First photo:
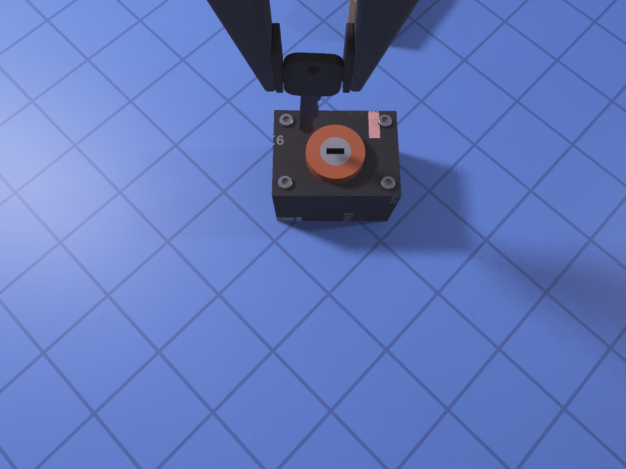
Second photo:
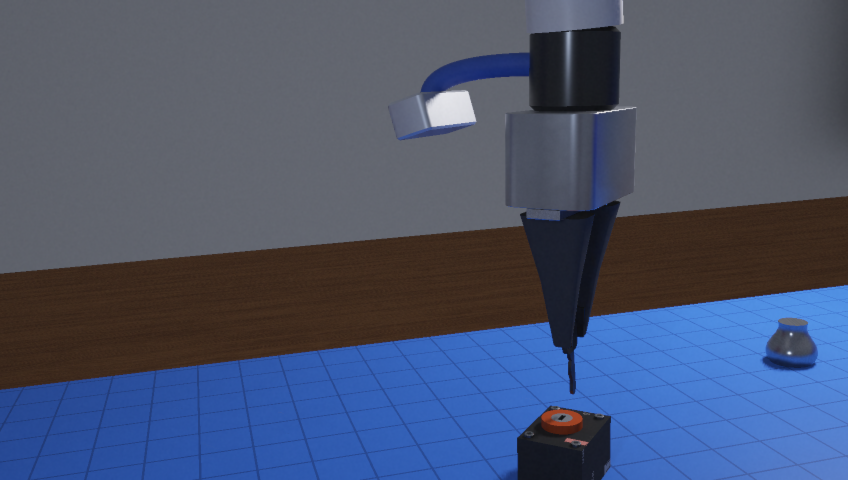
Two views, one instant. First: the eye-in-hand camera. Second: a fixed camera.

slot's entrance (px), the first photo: [335, 151]
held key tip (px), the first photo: [307, 130]
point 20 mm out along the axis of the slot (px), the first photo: [338, 126]
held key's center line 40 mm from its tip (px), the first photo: [313, 69]
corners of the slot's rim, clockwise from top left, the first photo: [326, 148], [344, 148], [344, 154], [326, 154]
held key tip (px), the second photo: [572, 393]
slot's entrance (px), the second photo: [561, 417]
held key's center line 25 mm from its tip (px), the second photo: [570, 355]
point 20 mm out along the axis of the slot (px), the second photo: [561, 386]
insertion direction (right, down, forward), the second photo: [0.04, 0.98, 0.20]
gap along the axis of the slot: 12 mm
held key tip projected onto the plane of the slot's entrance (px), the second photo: [572, 411]
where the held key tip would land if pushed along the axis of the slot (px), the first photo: [307, 144]
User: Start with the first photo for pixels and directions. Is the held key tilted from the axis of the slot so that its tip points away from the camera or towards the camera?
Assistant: away
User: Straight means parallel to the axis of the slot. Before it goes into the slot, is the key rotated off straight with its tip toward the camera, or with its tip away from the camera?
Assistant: It's rotated with its tip away from the camera.
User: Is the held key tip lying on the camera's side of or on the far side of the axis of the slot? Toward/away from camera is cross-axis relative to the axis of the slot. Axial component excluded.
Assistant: far side
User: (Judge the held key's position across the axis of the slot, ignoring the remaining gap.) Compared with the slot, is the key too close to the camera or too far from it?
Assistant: Too far
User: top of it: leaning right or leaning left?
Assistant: right
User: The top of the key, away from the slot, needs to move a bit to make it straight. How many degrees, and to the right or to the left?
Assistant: 3° to the left
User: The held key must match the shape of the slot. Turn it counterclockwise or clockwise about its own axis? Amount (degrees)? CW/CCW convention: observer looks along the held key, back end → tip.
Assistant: 0°
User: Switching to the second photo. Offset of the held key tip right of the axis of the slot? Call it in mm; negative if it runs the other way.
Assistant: +7
